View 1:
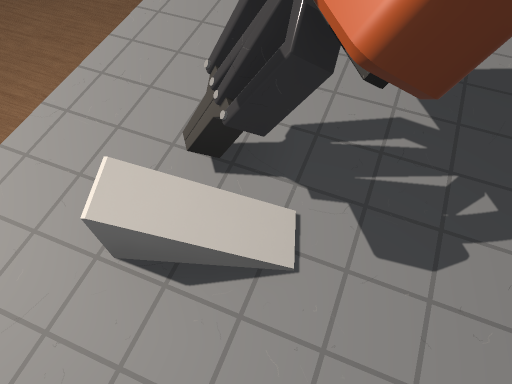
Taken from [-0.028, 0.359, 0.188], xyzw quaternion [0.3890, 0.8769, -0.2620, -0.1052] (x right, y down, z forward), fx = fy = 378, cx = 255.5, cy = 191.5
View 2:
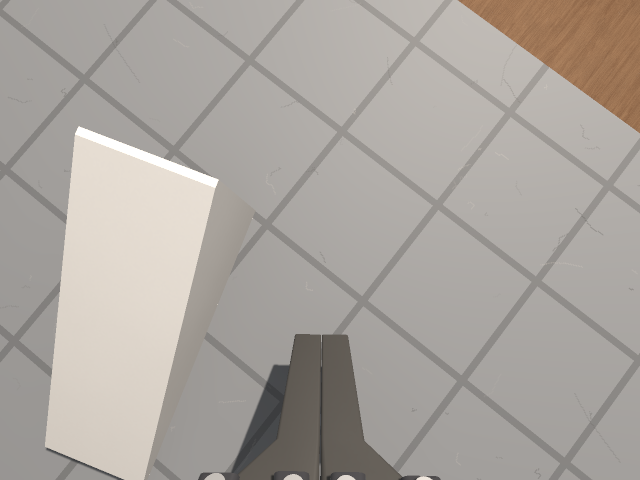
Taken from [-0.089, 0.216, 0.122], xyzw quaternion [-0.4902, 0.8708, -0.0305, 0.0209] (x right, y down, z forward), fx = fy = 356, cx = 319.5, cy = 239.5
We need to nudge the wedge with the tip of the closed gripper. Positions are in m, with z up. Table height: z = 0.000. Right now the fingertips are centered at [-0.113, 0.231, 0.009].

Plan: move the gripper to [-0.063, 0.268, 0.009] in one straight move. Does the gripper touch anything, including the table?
Yes

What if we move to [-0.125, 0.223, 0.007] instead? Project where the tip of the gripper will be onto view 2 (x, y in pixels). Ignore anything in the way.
[363, 375]

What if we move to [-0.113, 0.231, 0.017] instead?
[321, 367]

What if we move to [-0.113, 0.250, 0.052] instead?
[236, 472]

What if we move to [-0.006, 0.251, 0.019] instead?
[78, 88]
